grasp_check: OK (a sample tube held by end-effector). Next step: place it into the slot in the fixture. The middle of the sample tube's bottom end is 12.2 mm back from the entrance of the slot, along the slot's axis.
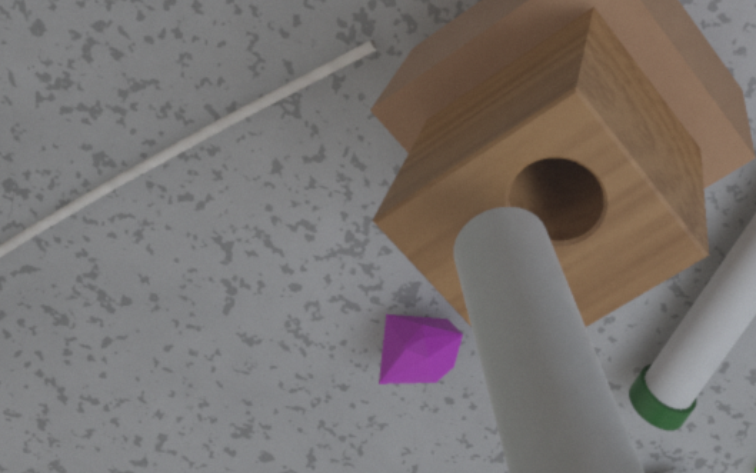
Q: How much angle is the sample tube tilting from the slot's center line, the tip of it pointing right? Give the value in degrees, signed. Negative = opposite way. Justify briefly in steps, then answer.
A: Tip at (500, 243)
50 mm back along its center line: (572, 464)
If it were straight, that would be at (438, 453)
The difference has a component of 133.9 px right
At about 7.89 px/mm, that's 133.9 / 7.89 = 17.0 mm
Its back end leans asin(17.0 / 50) = 20° that way, so its tip points left
Final answer: -20

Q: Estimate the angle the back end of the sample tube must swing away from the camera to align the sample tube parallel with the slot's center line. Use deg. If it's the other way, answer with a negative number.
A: 0

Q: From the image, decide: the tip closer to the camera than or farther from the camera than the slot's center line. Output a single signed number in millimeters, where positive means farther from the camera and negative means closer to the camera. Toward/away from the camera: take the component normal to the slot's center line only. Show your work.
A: Tip at (500, 243), slot at (556, 202)
Gap along the axis ≈ 12.2 mm
Pushed straight in, it lands at (510, 208)
Its miss has a component of 17.0 px farther from the camera
Scale that way ≈ 4.78 px/mm
Offset = 17.0 / 4.78 = 3.6 mm
Final answer: 3.6

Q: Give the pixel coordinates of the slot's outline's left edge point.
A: (509, 190)
